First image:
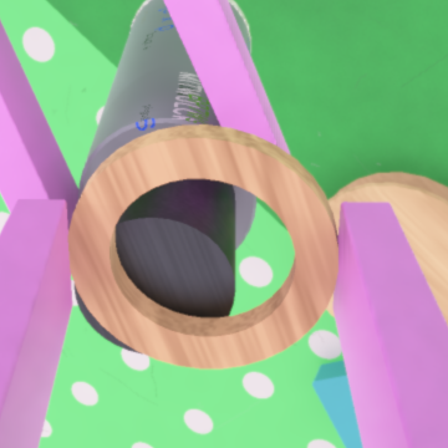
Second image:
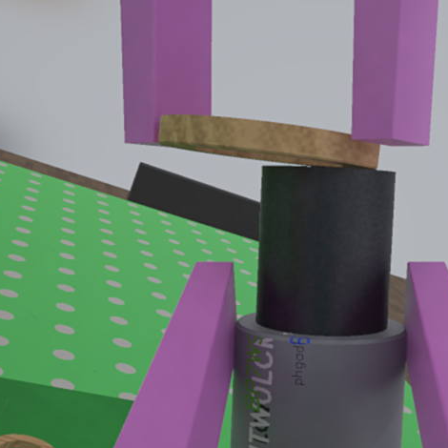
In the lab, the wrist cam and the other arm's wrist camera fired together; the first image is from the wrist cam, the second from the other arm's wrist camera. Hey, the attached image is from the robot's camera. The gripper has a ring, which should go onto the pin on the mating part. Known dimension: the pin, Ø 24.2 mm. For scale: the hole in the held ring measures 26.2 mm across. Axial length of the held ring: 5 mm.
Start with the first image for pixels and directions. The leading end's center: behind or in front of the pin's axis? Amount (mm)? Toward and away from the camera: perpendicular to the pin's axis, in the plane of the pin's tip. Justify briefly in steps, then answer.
The first image: leading end at [204, 244], pin at [154, 289]
The second image: leading end at [269, 157], pin at [328, 169]
Let g be the gap along the axis, d the offset away from the first image's camera, and s the offset to the right in the first image
s ≈ 6.6 mm
In the first image it looks -7.4 mm out along the axis: 0.54 g + 0.84 d - 0.04 s = -7.4
In the second image it looks 1.5 mm out along the axis: 1.0 g - 0.03 d - 0.02 s = 1.5
Solving: g = 1.4 mm, d = -9.4 mm
Answer: in front, 9.4 mm
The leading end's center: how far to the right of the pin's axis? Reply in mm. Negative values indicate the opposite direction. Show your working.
Leading end at [204, 244], pin at [154, 289]
Gap along the axis ≈ 1.4 mm
Pushed straight on, it lands at [204, 239]
Its miss has a component of 44.9 px to the right
Scale that way ≈ 6.78 px/mm
Offset = 44.9 / 6.78 = 6.6 mm
Answer: 6.6
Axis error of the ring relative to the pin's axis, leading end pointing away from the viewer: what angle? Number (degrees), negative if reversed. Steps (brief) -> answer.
If it were straight, the ring would be seen about 30° from end-on
It's seen about 32° from end-on
Its rear end leans 32 - 30 = 2° away from the viewer, so its leading end points toward the viewer
Answer: -2
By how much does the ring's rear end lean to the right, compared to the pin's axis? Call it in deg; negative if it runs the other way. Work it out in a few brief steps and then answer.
Leading end at [204, 244]
10 mm back along its center line: [198, 283]
If it were straight, that would be at [202, 281]
The difference has a component of 4.1 px to the left
At about 7.43 px/mm, that's 4.1 / 7.43 = 0.6 mm
Its rear end leans asin(0.6 / 10) = 3° that way, so its leading end points to the right
Answer: -3
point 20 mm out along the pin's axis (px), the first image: [142, 372]
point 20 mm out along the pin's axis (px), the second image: [334, 57]
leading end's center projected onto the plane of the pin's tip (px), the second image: [268, 165]
